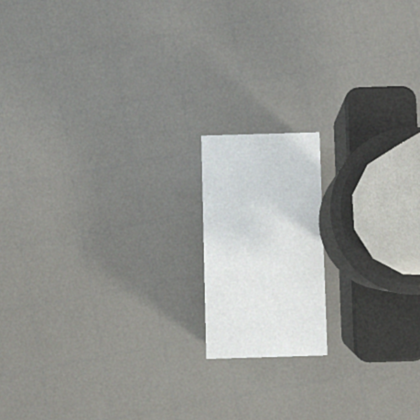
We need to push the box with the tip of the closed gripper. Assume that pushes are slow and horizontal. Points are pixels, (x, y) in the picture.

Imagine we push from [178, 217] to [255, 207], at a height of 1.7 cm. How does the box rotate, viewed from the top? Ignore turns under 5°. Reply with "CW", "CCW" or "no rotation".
CW
